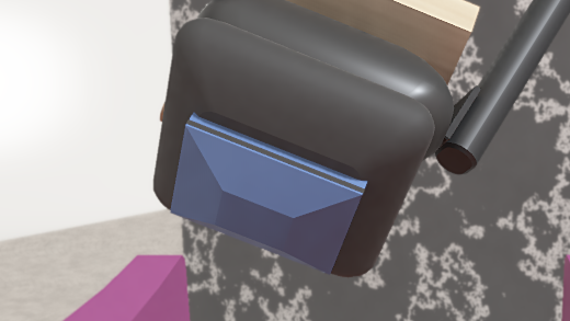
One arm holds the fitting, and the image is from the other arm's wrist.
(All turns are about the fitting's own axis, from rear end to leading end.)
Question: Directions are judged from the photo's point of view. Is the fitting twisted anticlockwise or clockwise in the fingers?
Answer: anticlockwise
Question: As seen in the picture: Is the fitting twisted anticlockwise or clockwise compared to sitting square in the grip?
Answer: anticlockwise
